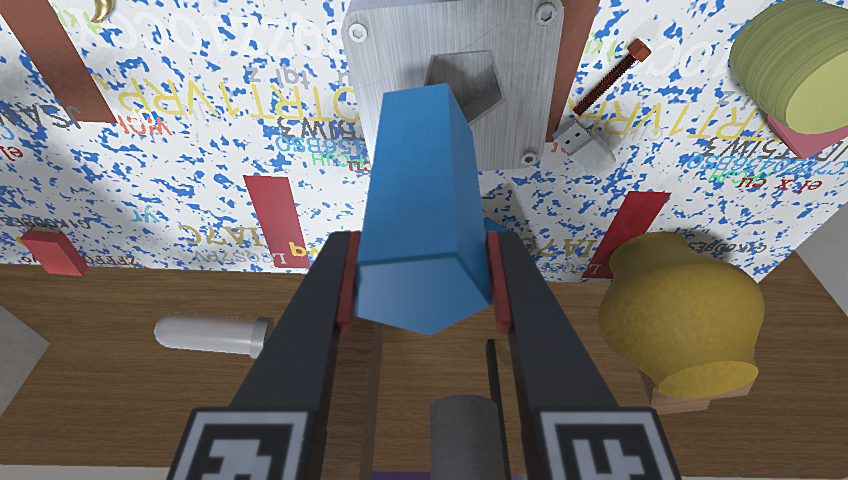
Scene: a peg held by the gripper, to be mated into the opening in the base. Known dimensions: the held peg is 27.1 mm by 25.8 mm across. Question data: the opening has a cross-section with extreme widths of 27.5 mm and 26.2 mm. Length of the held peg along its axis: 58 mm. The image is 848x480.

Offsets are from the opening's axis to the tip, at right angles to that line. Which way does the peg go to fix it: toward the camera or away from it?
Away from the camera, 5.3 mm.
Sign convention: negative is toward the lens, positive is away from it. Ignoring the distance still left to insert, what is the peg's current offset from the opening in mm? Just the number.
-5.3
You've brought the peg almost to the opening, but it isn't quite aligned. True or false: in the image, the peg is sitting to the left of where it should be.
True
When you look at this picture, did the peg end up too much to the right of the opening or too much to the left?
left
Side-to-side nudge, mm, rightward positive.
12.4 mm
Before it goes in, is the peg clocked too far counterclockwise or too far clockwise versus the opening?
counterclockwise
